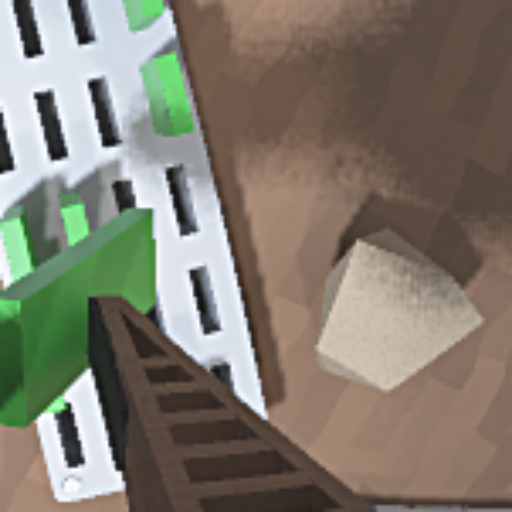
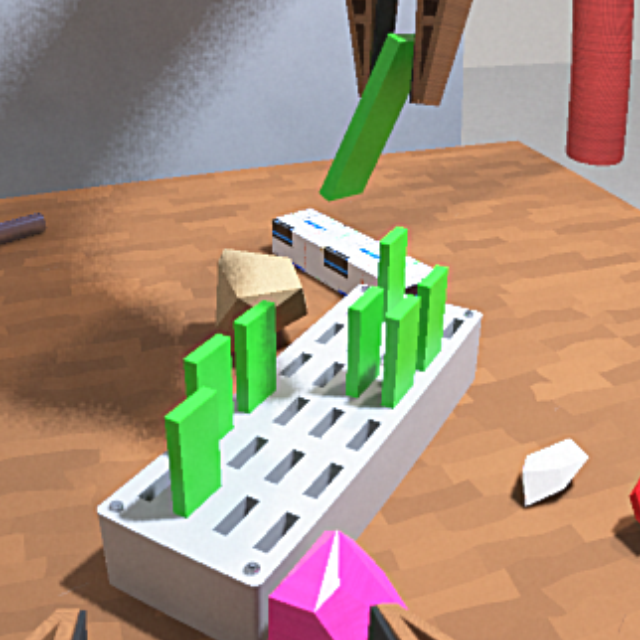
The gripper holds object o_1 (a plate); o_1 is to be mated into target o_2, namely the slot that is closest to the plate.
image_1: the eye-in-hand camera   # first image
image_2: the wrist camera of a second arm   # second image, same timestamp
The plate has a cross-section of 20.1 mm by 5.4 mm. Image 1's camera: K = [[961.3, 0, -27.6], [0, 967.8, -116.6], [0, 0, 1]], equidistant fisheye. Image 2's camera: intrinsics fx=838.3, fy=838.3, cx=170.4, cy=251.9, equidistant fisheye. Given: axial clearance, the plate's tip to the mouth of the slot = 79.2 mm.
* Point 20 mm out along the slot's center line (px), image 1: [135, 221]
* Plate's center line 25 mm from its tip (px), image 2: [366, 136]
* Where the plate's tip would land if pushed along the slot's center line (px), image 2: [337, 377]
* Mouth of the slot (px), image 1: [129, 214]
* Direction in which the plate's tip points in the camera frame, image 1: [0.46, 0.10, 0.88]
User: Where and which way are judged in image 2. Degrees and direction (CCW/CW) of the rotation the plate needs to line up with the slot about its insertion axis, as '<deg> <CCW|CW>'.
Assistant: 13 CCW
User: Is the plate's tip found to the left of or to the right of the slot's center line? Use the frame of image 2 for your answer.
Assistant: Right
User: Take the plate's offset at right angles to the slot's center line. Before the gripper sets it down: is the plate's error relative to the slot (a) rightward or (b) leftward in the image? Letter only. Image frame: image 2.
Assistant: a
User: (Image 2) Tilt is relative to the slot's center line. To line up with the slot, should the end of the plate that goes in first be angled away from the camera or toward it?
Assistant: toward
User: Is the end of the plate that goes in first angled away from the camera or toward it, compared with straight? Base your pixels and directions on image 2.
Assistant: away
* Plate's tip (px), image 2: [340, 193]
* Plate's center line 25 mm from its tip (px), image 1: [101, 289]
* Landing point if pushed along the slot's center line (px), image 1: [114, 218]
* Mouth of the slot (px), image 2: [329, 374]
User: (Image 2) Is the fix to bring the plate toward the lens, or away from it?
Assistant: Away from the lens, 2.0 mm.
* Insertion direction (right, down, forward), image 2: [0.07, 0.91, 0.40]
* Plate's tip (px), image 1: [142, 255]
